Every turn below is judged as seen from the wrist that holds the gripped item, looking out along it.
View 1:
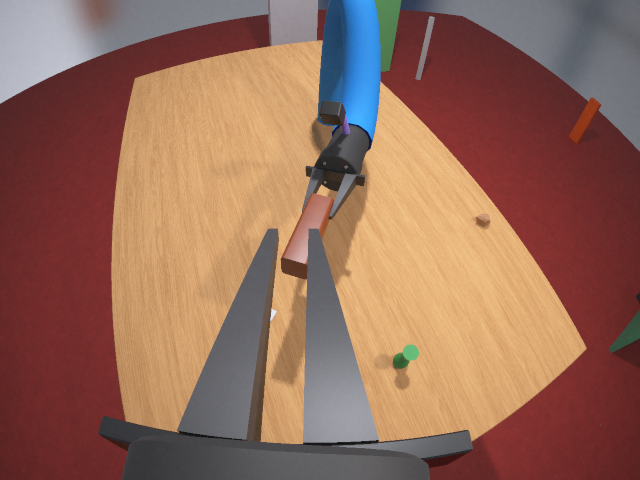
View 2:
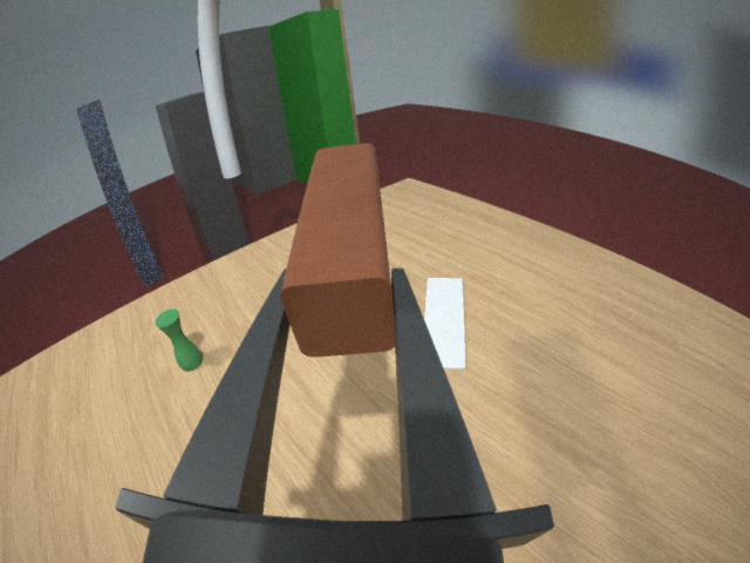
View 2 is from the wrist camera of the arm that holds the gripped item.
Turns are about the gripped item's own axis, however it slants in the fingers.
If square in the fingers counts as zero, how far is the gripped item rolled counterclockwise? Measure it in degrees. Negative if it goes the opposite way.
6
